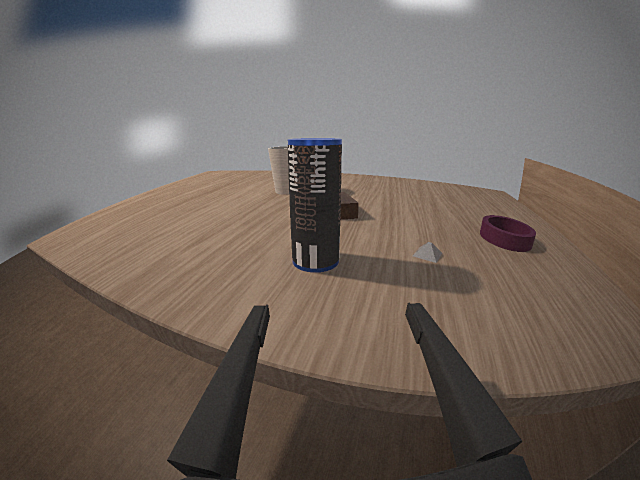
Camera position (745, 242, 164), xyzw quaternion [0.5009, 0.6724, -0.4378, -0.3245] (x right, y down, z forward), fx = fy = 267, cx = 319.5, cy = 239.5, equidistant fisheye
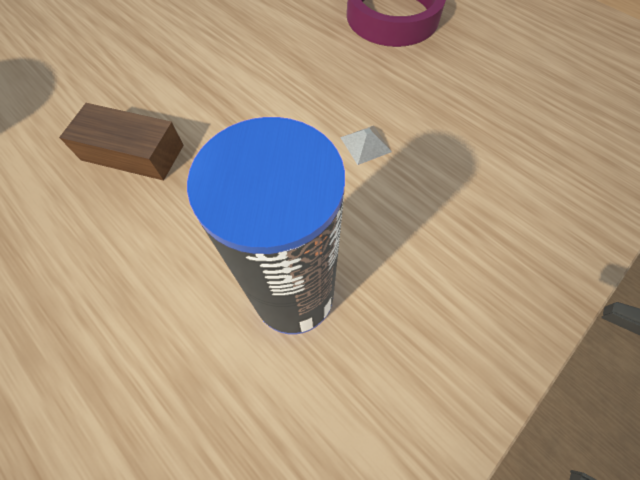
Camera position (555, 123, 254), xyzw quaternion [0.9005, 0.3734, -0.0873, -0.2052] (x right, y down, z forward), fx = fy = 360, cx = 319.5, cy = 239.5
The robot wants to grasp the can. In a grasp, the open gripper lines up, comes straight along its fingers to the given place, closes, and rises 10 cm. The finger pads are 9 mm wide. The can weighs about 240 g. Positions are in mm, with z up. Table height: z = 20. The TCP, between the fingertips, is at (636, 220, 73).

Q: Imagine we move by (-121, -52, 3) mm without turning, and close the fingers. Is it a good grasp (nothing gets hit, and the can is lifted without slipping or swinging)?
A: No.
